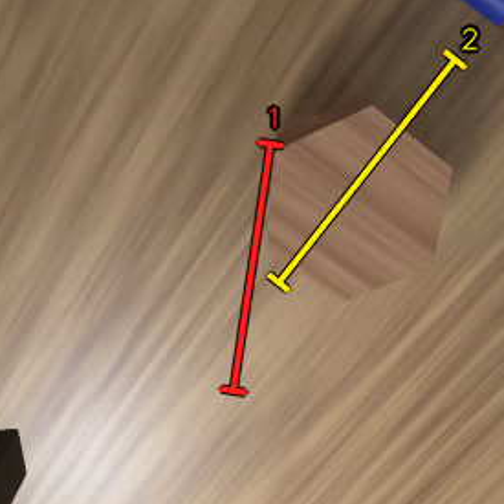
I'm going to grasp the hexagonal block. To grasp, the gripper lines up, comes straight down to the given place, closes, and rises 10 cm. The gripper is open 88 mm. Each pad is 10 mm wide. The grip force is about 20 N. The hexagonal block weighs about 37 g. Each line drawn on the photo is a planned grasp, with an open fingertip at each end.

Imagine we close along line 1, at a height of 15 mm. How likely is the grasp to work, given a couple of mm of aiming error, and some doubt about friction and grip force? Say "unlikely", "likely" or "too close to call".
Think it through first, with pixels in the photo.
Open fingertips: [233, 390] and [270, 144]
Way in: a finger hits the hexagonal block at [284, 153].
Answer: unlikely
